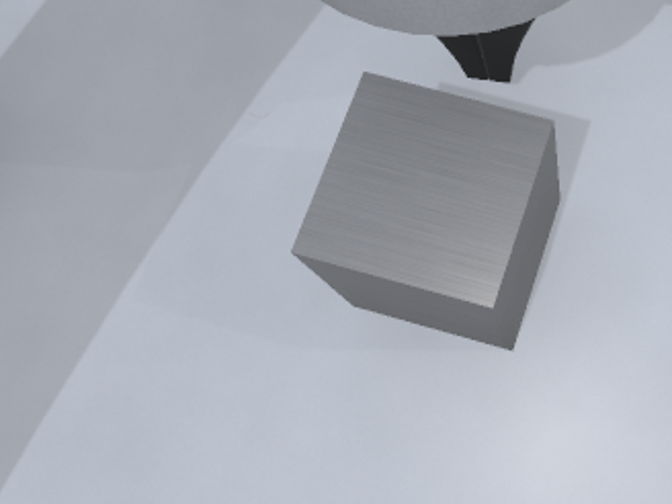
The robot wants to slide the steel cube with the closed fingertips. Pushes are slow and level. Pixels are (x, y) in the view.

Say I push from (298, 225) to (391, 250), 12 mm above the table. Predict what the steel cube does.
It slides, and turns counterclockwise by about 10° (seen from above).
